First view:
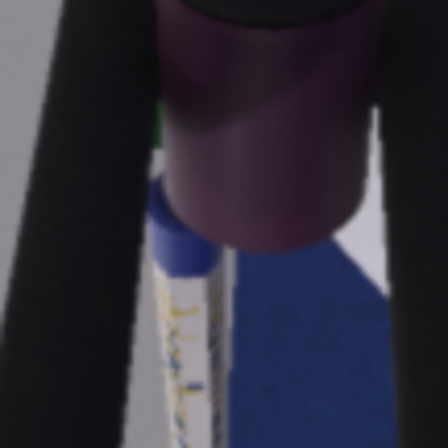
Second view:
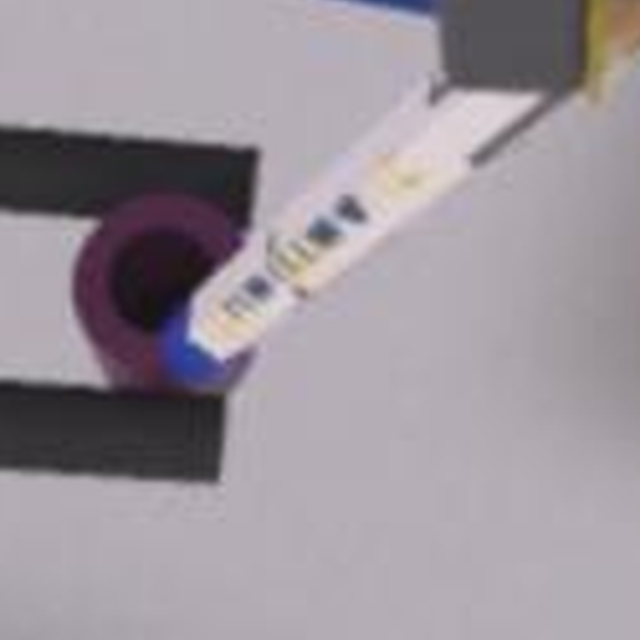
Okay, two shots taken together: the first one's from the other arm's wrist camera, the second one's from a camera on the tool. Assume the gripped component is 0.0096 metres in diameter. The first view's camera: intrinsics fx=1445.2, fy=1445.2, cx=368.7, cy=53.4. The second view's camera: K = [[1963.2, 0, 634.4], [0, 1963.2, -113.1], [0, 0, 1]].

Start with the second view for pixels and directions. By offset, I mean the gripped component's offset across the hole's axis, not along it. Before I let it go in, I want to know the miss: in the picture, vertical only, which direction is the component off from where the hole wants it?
Down
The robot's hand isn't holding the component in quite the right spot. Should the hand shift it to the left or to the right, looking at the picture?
It should shift it to the left.
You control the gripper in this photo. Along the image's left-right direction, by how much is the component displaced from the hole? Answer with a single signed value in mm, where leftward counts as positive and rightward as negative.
-6 mm
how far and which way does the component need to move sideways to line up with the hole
6 mm left
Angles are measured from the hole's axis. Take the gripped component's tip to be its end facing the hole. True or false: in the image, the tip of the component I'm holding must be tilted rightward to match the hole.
True
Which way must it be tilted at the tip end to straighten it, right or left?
right
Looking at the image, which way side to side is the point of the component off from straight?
Left
